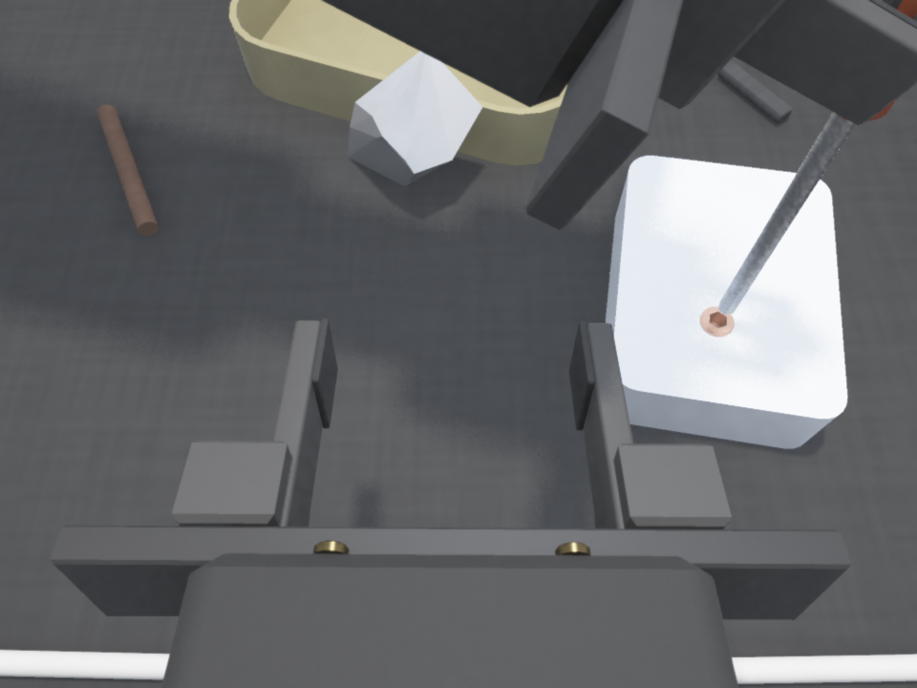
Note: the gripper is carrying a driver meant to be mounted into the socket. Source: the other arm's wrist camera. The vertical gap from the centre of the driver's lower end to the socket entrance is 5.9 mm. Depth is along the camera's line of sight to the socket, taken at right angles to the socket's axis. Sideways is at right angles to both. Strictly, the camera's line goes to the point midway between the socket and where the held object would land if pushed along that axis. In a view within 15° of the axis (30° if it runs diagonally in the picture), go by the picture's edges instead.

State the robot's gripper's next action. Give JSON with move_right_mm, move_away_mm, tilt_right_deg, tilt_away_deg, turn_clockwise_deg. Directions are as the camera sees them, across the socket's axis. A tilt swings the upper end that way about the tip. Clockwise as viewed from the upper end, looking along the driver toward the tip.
{"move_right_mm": -0.2, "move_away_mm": -0.3, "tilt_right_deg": 0, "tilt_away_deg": -2, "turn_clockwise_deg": -7}

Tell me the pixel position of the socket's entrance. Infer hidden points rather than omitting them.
[718, 319]

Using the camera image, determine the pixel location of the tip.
[725, 308]

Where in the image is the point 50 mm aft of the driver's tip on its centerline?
[804, 182]

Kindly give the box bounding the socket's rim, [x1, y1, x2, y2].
[709, 311, 727, 328]

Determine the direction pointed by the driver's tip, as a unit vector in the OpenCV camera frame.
[0.00, 0.49, 0.87]

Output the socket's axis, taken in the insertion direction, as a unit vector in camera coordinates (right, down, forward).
[0.02, 0.46, 0.89]

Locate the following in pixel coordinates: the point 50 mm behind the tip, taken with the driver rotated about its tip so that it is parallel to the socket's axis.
[801, 186]

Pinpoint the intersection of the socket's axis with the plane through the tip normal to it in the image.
[724, 309]

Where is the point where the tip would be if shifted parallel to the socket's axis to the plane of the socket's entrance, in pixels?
[719, 319]
